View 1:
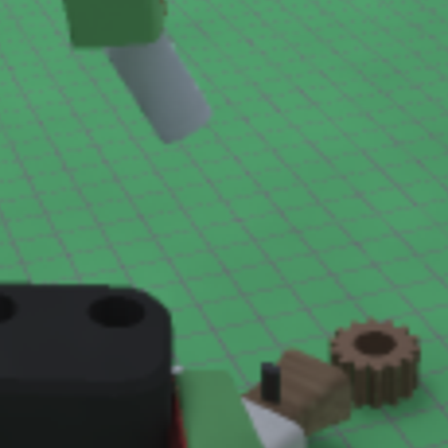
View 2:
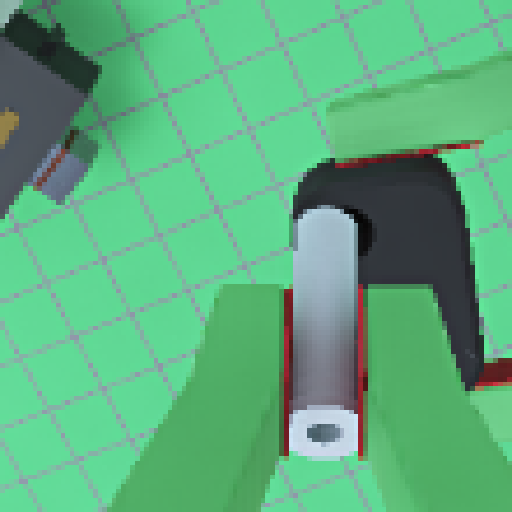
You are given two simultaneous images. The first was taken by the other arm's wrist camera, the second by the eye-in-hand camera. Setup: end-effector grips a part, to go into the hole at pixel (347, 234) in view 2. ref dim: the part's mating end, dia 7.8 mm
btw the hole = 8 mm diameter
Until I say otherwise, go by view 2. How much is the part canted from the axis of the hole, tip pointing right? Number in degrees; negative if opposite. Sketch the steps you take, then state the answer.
Tip at (325, 228)
30 mm back along its center line: (324, 418)
If it were straight, that would be at (325, 296)
The difference has a component of 1.0 px left
At about 8.85 px/mm, that's 1.0 / 8.85 = 0.1 mm
Its rear end leans asin(0.1 / 30) = 0° that way
Answer: 0
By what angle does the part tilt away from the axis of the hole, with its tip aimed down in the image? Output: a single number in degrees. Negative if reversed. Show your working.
Tip at (325, 228)
30 mm back along its center line: (324, 418)
If it were straight, that would be at (325, 296)
The difference has a component of 135.3 px down in the image
At about 8.3 px/mm, that's 135.3 / 8.3 = 16.3 mm
Its rear end leans asin(16.3 / 30) = 33° that way, so its tip points up in the image
Answer: -33
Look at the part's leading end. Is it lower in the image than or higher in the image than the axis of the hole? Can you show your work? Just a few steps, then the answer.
Tip at (325, 228), hole at (347, 234)
Gap along the axis ≈ 27.8 mm
Pushed straight in, it lands at (325, 180)
Its miss has a component of 54.4 px up in the image
Scale that way ≈ 6.7 px/mm
Offset = 54.4 / 6.7 = 8.1 mm
Answer: higher
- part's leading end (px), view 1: (186, 125)
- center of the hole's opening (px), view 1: (116, 311)
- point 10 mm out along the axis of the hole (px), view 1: (118, 249)
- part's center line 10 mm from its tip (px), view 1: (147, 63)
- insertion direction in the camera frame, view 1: [0.00, 0.91, 0.42]
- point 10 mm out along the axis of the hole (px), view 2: (348, 252)
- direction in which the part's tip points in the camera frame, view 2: [0.00, -0.63, 0.78]
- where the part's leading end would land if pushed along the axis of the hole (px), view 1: (177, 305)
